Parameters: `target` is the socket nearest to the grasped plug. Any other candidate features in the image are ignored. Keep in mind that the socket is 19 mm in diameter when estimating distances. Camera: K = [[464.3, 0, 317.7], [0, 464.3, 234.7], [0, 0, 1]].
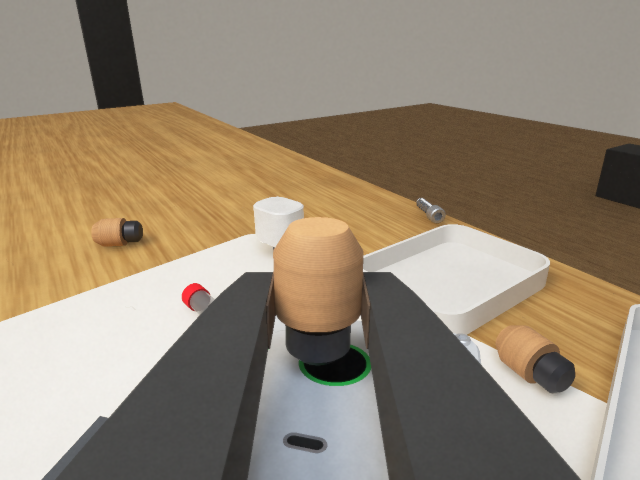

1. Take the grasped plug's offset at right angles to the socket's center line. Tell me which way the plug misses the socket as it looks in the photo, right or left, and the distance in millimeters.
Left, 5.1 millimeters
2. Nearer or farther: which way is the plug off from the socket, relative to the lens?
Nearer
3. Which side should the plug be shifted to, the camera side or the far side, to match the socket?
The far side, 3.6 mm.
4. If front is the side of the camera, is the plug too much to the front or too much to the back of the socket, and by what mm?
Too much to the front, 3.6 mm.
